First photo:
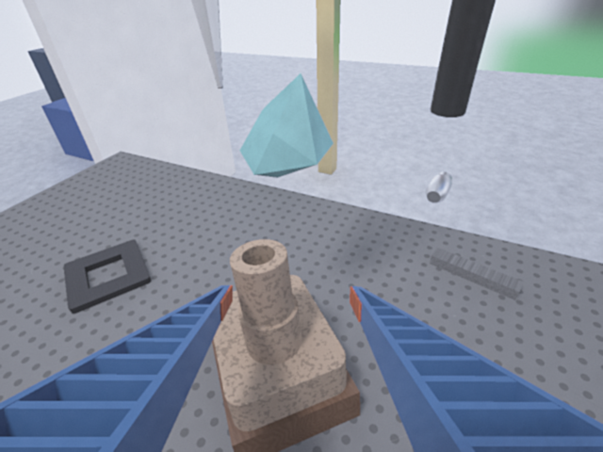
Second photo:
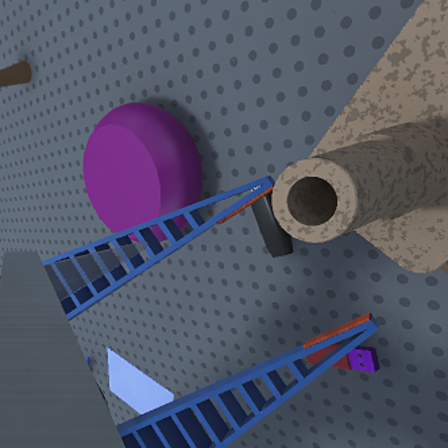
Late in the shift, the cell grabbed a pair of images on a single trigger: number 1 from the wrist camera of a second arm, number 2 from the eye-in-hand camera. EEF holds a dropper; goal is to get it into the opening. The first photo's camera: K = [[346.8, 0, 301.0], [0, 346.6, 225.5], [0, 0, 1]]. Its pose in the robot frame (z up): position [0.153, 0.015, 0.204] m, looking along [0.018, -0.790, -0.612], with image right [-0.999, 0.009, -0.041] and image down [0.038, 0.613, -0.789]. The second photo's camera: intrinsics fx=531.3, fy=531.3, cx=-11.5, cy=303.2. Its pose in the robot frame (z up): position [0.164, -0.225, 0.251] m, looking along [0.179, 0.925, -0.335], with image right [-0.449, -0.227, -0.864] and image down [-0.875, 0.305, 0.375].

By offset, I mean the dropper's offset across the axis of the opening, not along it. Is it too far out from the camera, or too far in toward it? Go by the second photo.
Too far in toward the camera, 3.1 mm.
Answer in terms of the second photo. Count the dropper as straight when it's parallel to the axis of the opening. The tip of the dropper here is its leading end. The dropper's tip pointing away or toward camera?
toward
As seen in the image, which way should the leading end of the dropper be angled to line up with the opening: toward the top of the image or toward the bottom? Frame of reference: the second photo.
bottom
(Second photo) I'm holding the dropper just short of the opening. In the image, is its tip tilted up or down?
Up
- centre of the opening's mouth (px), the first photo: (258, 254)
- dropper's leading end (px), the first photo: (220, 87)
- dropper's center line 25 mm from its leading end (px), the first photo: (206, 7)
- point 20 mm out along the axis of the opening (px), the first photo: (251, 217)
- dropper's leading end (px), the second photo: (145, 244)
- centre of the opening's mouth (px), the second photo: (311, 201)
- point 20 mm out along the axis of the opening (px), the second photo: (271, 216)
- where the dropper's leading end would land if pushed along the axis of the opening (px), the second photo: (316, 185)
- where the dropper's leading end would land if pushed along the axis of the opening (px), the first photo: (252, 250)
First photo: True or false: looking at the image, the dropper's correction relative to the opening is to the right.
True
